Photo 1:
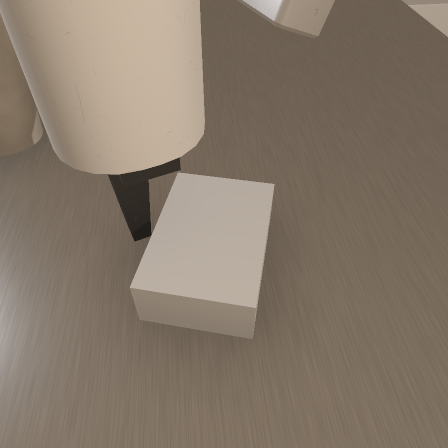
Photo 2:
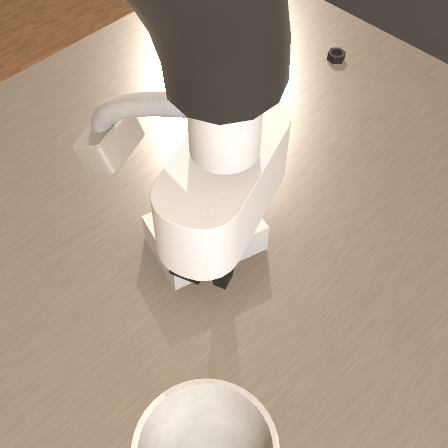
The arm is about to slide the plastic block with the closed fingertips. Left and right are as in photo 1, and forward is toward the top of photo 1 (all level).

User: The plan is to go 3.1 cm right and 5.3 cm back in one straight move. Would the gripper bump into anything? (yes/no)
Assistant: yes
